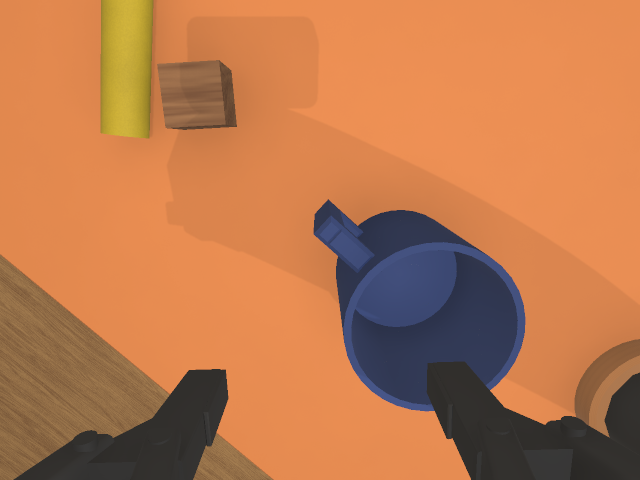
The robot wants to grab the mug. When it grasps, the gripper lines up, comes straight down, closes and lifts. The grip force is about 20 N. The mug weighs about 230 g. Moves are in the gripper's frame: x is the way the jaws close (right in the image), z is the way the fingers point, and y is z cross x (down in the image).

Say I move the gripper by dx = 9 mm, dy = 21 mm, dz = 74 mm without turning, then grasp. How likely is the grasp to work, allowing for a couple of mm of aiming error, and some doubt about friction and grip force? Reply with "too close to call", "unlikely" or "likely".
too close to call

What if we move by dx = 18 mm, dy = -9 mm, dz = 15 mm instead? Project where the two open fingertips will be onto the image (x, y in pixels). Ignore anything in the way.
(293, 328) and (474, 322)

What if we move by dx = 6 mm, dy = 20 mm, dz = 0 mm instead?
(255, 445) and (448, 439)

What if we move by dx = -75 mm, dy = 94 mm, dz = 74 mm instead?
(123, 477) and (234, 474)

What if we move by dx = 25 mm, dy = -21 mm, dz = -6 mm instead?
(315, 319) and (534, 312)

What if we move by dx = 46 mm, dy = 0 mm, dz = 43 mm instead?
(374, 317) and (522, 312)

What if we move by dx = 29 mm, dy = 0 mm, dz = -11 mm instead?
(332, 403) and (552, 397)

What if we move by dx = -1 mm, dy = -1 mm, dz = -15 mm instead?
(207, 413) and (435, 406)
